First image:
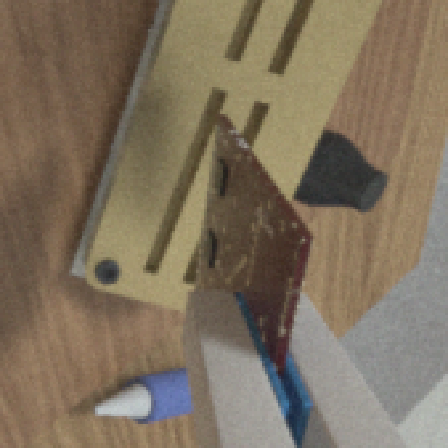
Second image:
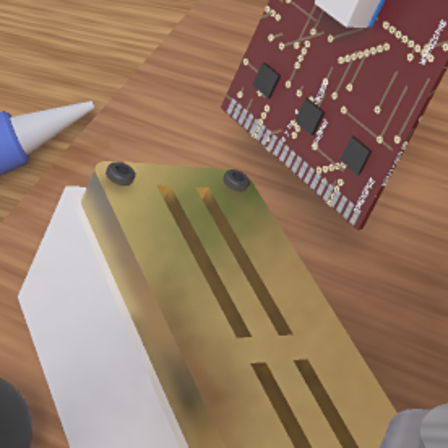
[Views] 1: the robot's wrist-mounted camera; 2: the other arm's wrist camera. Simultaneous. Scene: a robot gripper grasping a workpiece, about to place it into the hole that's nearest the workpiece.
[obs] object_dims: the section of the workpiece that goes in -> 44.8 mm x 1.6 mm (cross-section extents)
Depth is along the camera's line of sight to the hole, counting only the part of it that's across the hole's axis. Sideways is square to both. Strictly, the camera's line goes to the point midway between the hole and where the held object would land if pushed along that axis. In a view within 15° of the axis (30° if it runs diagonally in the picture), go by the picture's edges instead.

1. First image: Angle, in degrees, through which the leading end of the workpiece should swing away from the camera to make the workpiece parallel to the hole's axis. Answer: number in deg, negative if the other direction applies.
2

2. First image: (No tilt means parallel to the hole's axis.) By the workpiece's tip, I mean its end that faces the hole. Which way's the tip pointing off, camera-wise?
Toward the camera.

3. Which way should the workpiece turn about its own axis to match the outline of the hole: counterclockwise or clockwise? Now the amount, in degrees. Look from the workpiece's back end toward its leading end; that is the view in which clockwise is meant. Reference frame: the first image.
clockwise, 15°

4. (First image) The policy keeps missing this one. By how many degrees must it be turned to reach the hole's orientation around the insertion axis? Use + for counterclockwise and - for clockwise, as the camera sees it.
-15°

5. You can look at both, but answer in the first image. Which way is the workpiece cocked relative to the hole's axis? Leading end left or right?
right

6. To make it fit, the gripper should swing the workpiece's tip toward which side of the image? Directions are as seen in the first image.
Left
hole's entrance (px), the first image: (183, 186)
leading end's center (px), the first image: (206, 223)
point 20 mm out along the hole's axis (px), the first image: (199, 214)
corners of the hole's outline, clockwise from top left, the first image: (212, 87), (228, 91), (156, 275), (142, 271)
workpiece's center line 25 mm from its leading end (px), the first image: (229, 280)
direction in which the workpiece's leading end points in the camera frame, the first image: [0.03, -0.48, 0.87]
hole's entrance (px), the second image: (241, 256)
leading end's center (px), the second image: (287, 166)
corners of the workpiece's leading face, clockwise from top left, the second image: (220, 108), (226, 108), (360, 229), (356, 230)
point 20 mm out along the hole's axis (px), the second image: (278, 185)
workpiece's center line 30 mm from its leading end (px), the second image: (347, 44)
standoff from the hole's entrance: 25.4 mm
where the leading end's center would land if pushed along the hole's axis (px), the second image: (239, 256)
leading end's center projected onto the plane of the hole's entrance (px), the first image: (185, 186)
